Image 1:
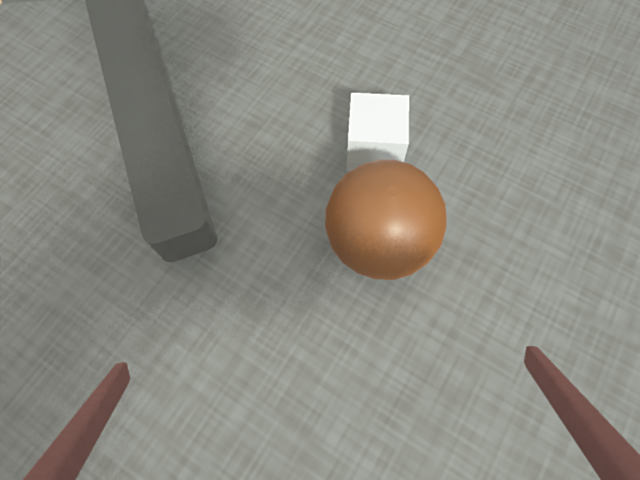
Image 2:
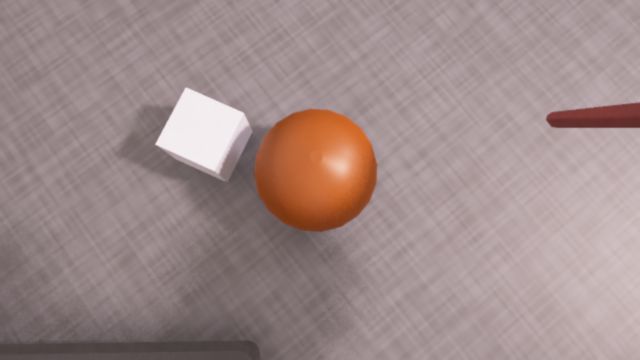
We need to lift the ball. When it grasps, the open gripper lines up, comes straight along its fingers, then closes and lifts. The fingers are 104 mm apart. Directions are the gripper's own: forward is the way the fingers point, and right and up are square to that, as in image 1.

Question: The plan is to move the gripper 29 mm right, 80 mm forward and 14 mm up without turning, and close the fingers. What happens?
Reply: It's held firmly, and lifts cleanly.

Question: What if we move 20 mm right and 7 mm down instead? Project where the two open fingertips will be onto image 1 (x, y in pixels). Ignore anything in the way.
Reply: (206, 389) and (594, 373)

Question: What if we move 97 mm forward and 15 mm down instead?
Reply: (211, 264) and (433, 255)

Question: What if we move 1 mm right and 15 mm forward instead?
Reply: (151, 336) and (506, 321)

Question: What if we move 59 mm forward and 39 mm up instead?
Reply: (169, 171) and (467, 158)

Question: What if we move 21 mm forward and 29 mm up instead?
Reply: (135, 238) and (506, 223)

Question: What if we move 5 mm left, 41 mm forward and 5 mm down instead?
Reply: (160, 308) and (459, 296)

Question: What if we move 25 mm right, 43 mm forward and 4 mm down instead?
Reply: (245, 298) and (541, 286)
